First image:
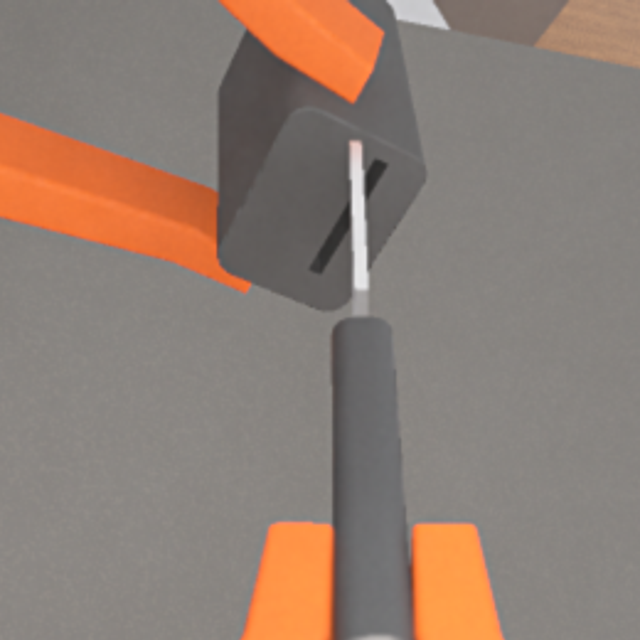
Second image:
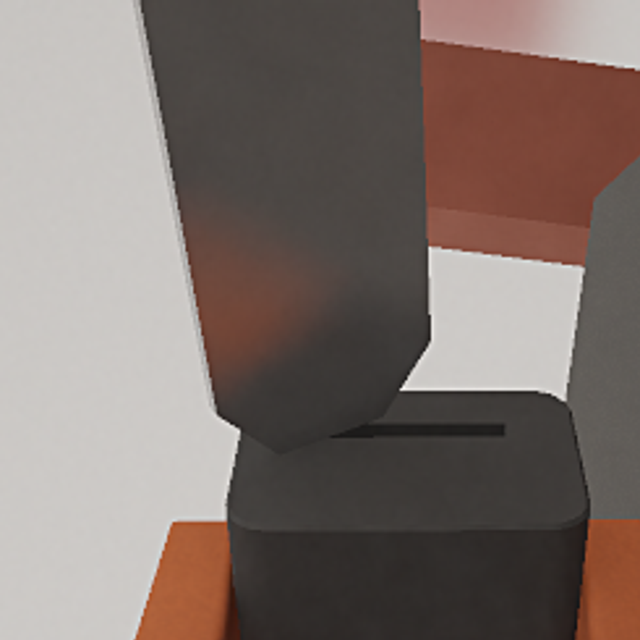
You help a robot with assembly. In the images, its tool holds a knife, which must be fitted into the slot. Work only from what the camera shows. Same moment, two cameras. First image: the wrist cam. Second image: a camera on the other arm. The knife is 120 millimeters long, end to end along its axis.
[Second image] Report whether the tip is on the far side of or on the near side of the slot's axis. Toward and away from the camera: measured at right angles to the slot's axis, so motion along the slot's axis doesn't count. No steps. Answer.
Near side

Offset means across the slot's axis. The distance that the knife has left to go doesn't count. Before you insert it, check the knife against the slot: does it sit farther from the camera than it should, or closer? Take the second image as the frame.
Closer
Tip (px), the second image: (330,434)
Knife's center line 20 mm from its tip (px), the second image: (312,271)
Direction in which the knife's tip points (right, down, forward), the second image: [0.05, 0.71, 0.70]

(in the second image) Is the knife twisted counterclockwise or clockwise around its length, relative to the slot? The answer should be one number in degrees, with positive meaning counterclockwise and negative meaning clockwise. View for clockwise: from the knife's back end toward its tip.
29

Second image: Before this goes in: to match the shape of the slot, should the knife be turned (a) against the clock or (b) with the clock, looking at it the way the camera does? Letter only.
b
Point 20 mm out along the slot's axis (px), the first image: (354,283)

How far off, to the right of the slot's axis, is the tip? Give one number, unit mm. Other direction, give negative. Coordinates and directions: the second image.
-6.6
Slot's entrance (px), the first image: (346,219)

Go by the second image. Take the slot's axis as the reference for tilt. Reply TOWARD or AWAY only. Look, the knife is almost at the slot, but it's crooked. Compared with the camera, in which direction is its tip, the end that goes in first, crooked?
AWAY

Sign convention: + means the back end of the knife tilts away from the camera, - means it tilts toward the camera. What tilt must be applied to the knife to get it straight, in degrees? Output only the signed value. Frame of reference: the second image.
+5
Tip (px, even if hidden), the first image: (355,189)
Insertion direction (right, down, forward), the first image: [-0.08, -0.78, 0.62]
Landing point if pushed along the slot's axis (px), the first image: (355,187)

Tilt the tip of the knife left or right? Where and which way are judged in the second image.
Left

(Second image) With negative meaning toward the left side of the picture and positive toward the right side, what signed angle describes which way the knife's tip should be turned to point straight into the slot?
-3°

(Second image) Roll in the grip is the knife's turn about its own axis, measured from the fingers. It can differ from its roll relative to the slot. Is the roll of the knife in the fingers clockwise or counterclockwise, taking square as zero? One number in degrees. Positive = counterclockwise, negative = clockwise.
0
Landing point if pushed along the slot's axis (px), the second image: (330,438)
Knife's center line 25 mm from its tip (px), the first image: (358,261)
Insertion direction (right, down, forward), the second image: [0.01, 0.77, 0.64]

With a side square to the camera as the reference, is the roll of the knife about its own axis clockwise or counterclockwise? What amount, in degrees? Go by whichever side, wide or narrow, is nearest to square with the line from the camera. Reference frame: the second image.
23° counterclockwise
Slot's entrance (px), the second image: (387,430)
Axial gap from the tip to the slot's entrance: 0.6 mm
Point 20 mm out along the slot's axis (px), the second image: (385,262)
